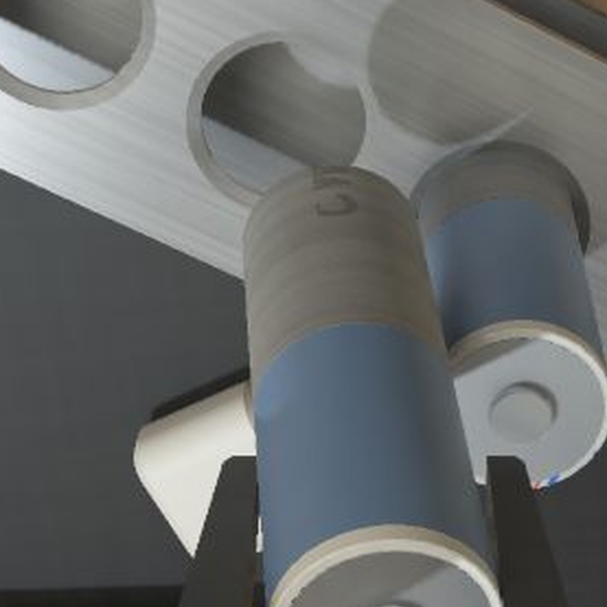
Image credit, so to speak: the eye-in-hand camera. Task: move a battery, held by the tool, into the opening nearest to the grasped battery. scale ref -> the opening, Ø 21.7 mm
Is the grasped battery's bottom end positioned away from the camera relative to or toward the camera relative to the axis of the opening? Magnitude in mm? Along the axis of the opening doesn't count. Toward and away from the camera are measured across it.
Away, 2.7 mm

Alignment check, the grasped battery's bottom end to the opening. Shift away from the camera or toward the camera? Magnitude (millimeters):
Toward, 2.7 mm

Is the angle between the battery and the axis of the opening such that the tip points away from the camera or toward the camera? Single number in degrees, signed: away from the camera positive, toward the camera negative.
-4

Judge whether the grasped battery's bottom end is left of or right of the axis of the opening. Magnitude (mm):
Right, 7.0 mm

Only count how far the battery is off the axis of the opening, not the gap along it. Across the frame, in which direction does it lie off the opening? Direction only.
right

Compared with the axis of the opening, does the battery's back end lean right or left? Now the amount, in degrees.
Right, 5 deg

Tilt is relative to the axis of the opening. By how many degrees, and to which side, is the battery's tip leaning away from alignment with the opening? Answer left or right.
5 degrees, left
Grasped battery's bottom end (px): (331, 242)
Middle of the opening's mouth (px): (283, 125)
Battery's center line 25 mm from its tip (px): (347, 358)
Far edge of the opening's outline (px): (277, 202)
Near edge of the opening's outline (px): (288, 45)
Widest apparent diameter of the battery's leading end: 177 px
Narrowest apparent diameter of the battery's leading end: 154 px
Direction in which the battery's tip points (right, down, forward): [-0.10, -0.59, 0.80]
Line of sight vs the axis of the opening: 22 deg
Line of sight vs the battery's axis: 30 deg
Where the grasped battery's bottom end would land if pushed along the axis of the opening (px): (335, 150)
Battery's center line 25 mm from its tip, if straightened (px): (326, 343)
